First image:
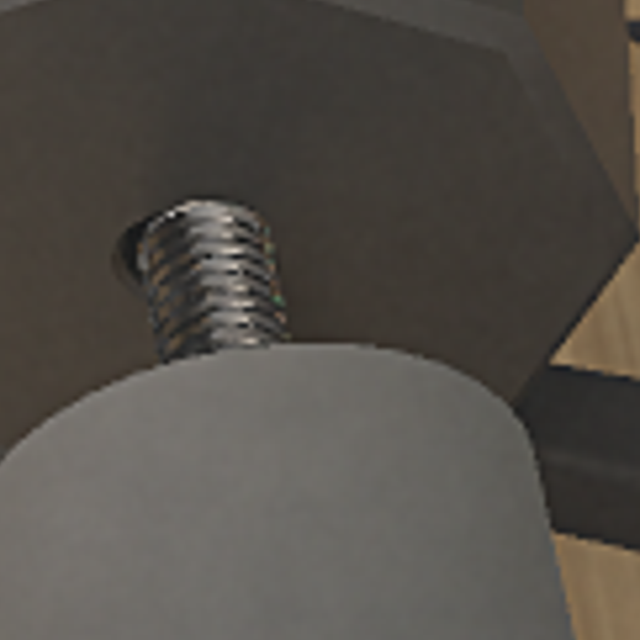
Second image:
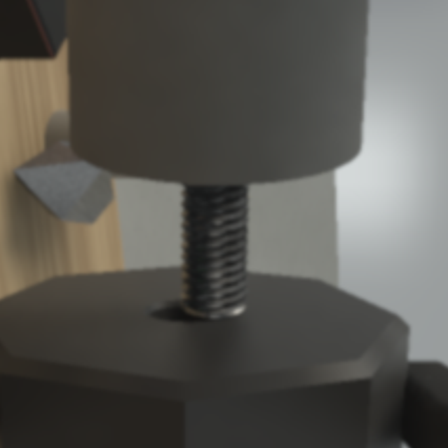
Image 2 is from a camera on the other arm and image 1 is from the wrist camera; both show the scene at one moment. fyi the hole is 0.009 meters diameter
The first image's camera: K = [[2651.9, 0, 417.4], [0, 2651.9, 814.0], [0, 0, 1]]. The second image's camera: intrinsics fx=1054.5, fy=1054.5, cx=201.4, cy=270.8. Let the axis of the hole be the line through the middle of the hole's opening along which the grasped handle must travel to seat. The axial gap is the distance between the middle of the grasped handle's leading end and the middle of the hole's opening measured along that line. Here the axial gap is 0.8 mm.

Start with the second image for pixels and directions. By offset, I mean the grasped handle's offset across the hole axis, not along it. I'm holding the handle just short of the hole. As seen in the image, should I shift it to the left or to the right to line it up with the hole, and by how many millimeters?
To the left, 3 mm
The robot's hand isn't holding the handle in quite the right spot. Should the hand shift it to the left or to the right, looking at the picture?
It should shift it to the left.
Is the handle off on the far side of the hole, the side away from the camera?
No
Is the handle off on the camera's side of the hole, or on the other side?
the camera's side
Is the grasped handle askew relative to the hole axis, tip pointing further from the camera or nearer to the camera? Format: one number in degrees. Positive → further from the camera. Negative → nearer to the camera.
9.6
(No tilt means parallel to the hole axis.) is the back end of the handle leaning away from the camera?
no
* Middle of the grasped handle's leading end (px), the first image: [203, 239]
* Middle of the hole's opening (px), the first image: [195, 263]
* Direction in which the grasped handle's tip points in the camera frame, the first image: [-0.18, -0.88, 0.44]
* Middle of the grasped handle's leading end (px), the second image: [213, 306]
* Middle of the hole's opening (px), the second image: [186, 310]
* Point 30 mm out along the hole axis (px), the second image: [189, 55]
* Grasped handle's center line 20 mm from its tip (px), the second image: [215, 143]
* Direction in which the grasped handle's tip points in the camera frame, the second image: [-0.01, 0.92, 0.39]
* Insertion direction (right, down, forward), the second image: [-0.02, 0.97, 0.23]
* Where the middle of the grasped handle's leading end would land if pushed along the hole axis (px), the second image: [213, 312]
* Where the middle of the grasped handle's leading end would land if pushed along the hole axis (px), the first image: [203, 229]
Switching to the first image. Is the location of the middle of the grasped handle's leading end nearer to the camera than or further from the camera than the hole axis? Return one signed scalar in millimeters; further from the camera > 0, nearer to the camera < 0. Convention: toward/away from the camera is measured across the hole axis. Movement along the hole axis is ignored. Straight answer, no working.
-3
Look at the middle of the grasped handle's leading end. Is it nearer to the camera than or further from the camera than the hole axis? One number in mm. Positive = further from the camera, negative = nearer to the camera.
-3
